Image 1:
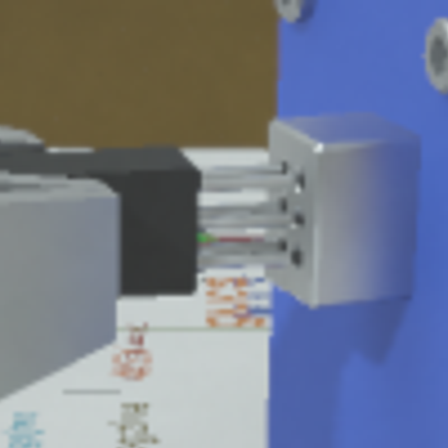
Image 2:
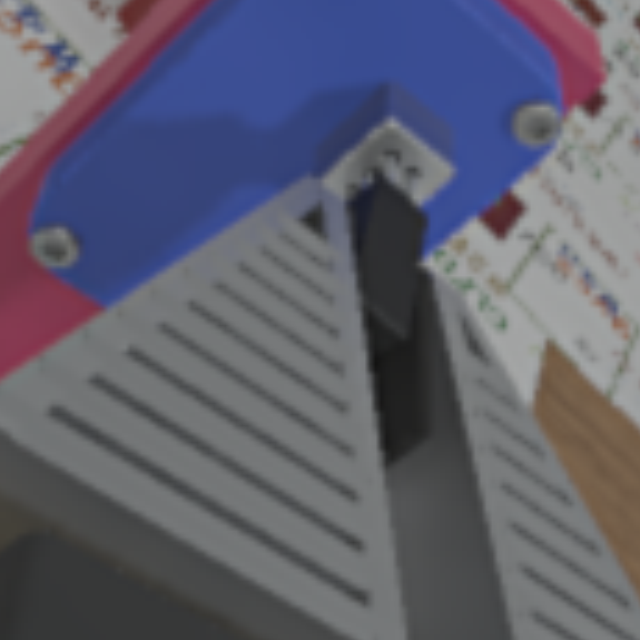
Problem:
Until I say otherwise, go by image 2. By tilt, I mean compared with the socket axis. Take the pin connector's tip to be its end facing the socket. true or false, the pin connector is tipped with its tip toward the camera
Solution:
false
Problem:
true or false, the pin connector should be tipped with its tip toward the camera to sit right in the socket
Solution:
true
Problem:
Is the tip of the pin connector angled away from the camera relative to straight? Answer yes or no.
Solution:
yes
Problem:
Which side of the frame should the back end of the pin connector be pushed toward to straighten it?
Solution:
Right
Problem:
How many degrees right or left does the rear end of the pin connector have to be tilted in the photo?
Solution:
6° right.
